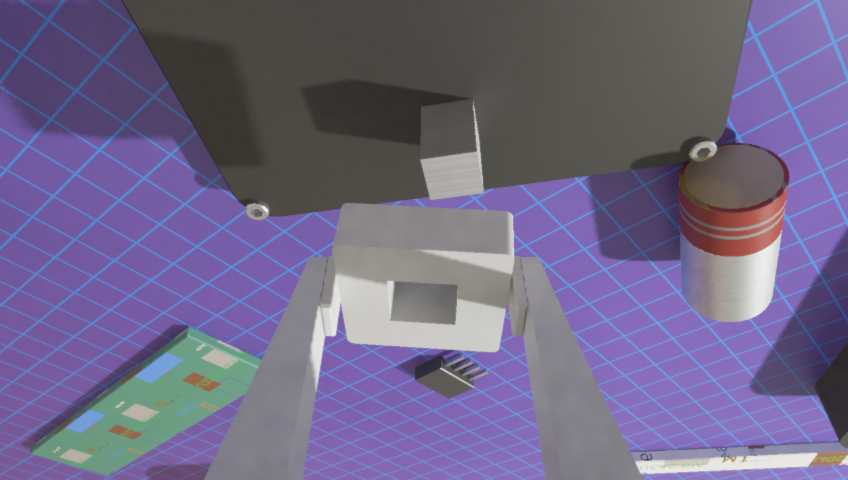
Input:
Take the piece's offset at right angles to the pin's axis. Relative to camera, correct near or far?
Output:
Near
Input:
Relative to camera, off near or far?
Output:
Far
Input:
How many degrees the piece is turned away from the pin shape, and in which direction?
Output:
11° clockwise
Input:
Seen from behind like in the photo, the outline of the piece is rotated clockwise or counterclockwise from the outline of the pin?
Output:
clockwise
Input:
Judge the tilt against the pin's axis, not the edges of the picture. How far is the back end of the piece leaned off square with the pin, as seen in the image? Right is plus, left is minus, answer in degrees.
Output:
-4°
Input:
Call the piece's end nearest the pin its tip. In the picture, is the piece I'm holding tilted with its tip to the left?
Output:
No
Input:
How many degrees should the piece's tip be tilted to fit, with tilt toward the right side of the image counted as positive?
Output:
-4°
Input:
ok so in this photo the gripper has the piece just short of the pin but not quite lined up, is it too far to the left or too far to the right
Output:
too far to the left
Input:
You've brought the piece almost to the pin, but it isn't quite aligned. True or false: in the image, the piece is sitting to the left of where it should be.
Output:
True
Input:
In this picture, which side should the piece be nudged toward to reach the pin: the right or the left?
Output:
It should be nudged toward the right.
